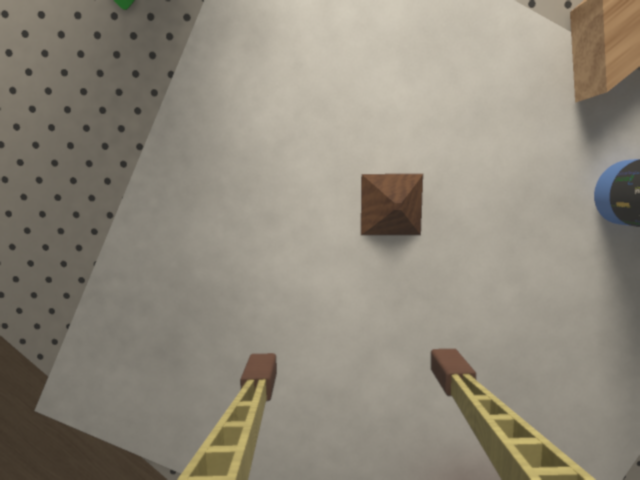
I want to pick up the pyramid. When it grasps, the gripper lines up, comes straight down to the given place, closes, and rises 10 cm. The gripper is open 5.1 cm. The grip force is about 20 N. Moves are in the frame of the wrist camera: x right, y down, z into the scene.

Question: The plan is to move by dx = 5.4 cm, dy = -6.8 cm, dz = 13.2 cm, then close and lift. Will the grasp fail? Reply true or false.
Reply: true

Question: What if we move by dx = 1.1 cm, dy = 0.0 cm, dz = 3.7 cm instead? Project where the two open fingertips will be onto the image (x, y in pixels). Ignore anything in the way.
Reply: (312, 334) and (430, 331)

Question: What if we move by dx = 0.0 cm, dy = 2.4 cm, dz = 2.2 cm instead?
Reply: (283, 404) and (412, 401)

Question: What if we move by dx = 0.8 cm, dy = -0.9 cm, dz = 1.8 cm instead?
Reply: (302, 324) and (435, 320)

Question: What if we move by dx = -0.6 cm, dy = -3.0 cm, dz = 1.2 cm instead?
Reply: (264, 271) and (403, 267)
